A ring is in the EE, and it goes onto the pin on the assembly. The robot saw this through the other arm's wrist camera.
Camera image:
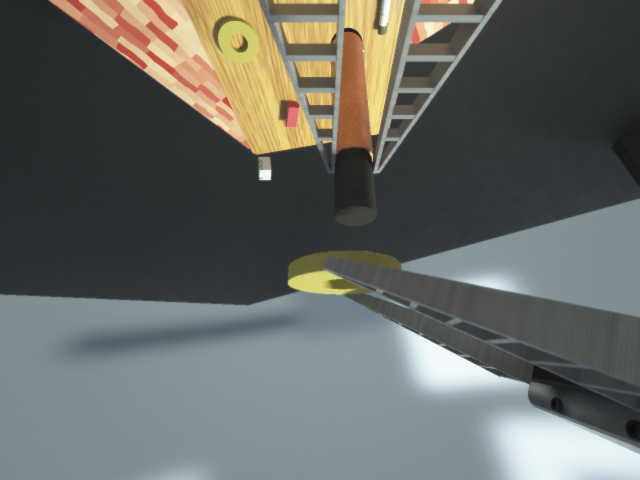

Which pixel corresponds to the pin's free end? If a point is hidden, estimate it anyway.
(355, 216)
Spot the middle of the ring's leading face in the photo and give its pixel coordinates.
(343, 268)
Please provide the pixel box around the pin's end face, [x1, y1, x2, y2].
[334, 206, 376, 225]
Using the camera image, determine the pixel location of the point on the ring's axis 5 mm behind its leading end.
(344, 279)
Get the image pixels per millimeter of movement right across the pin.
2.0
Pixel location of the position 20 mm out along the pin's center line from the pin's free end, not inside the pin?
(357, 255)
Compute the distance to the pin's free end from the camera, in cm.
12.7 cm
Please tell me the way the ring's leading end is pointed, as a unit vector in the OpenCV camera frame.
[0.00, -0.93, 0.37]
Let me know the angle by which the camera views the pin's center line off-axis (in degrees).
62 degrees
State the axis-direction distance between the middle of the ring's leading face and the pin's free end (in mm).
26.0 mm
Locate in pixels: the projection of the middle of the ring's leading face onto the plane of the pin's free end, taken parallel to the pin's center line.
(342, 218)
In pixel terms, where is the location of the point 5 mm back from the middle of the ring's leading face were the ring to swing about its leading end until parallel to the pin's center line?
(344, 279)
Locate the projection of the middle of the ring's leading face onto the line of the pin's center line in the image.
(358, 267)
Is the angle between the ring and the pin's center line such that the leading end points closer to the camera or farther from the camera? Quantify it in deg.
Closer, 1 degree
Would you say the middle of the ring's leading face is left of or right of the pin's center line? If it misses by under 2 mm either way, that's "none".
Left
